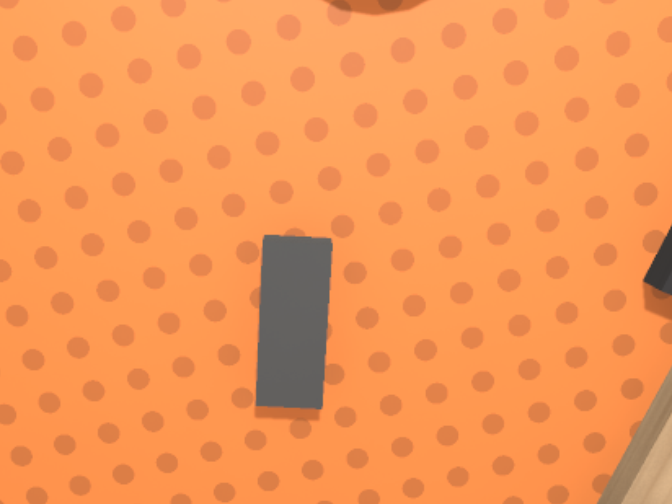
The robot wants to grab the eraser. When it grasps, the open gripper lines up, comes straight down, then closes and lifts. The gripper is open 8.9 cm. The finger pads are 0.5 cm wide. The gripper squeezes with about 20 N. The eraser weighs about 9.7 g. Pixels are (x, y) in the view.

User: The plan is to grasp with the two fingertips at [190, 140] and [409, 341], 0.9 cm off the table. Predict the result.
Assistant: It slips out as the fingers close.
